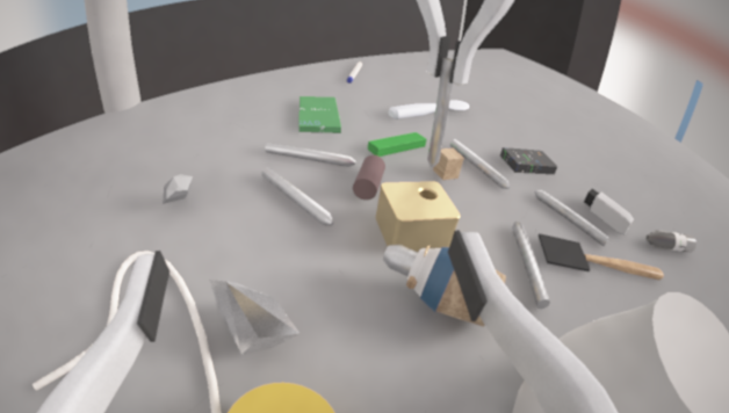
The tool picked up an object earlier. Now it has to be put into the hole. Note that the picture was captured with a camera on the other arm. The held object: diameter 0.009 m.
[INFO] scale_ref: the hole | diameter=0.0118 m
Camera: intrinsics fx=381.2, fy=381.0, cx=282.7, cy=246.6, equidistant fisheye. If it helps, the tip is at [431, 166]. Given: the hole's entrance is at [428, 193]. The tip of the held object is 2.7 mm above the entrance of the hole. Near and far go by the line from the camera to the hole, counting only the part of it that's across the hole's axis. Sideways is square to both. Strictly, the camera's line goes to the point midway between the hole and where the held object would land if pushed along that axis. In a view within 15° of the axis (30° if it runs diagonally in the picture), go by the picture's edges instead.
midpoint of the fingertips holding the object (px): [446, 79]
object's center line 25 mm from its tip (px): [437, 134]
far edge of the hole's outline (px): [429, 189]
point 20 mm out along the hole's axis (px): [434, 167]
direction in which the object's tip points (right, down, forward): [0.02, 0.77, 0.64]

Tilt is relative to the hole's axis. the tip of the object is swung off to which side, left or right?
right

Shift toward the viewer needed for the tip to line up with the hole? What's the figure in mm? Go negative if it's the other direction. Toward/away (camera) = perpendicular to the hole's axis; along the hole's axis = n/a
+32.6

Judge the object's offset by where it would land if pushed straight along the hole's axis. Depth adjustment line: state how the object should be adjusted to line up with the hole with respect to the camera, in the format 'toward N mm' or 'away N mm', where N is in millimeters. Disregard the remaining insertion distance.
toward 32.6 mm

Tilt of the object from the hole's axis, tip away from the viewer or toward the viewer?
toward

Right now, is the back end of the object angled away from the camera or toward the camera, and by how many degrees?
Away from the camera, 3 degrees
